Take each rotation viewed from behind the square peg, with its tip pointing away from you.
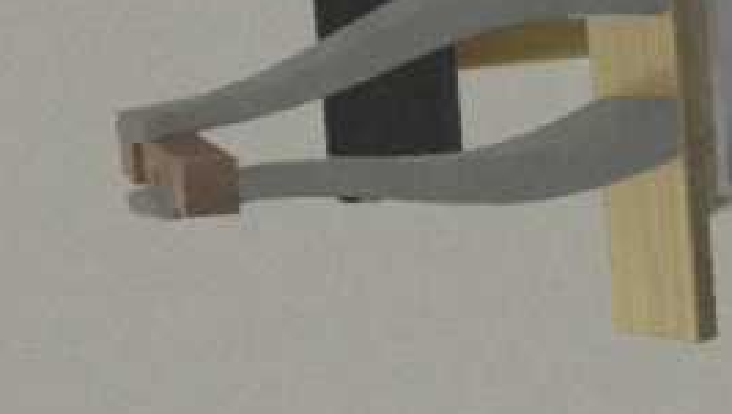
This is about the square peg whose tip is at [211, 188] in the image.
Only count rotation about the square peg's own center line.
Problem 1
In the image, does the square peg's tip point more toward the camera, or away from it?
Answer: Toward
